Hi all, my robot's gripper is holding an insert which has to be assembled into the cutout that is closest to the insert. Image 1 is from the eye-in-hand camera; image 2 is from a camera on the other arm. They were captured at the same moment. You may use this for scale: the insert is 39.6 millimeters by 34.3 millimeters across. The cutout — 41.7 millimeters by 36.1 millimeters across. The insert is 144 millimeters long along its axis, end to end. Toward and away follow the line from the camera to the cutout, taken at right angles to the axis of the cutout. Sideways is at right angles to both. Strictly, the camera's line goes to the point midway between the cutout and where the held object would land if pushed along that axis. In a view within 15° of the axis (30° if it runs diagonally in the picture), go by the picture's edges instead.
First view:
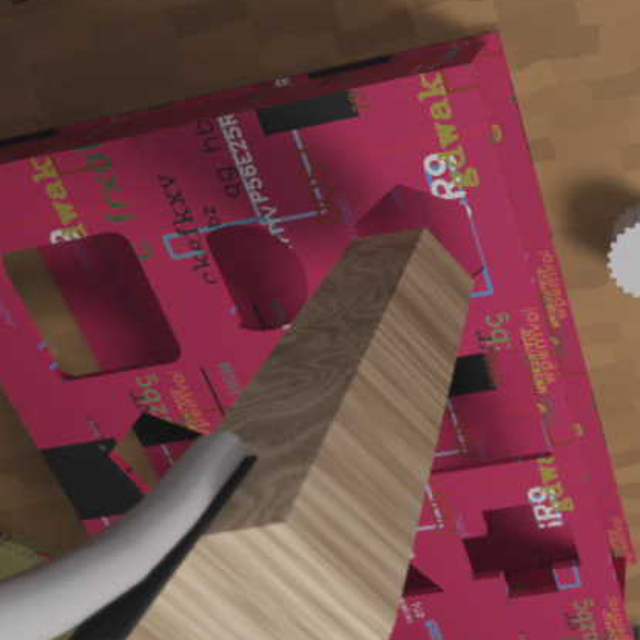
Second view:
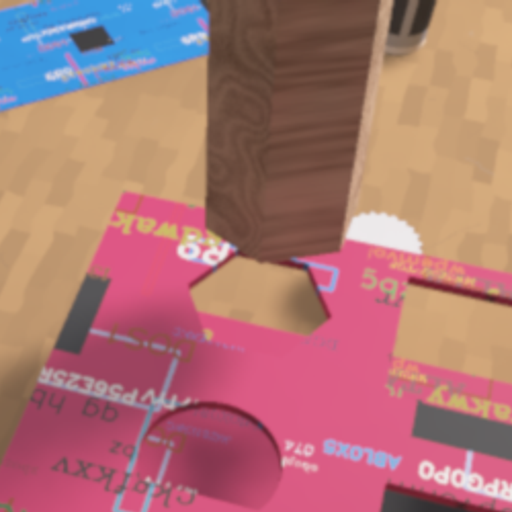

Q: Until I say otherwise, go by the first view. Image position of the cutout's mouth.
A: [418, 247]
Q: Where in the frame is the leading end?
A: [403, 292]
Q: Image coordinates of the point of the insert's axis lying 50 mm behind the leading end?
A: [371, 363]
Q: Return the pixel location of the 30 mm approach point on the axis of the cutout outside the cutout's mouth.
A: [393, 290]
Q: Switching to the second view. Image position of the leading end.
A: [281, 217]
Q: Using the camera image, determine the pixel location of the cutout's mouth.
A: [259, 300]
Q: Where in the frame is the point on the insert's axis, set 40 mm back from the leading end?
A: [296, 57]
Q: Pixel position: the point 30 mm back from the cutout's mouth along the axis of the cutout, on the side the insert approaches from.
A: [274, 218]
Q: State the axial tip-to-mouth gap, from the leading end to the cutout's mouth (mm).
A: 28.9 mm
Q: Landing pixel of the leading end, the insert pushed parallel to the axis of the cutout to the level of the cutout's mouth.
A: [265, 296]
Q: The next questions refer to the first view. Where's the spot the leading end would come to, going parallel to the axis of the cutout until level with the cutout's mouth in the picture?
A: [426, 251]
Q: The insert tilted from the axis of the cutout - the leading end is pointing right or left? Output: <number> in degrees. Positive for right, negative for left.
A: -2
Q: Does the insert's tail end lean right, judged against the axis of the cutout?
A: yes
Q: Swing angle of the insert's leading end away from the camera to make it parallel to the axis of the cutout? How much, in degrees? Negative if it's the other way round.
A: -9
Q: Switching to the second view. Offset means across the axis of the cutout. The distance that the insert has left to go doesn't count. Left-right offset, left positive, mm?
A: -1.7 mm
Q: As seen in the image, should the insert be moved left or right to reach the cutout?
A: Left
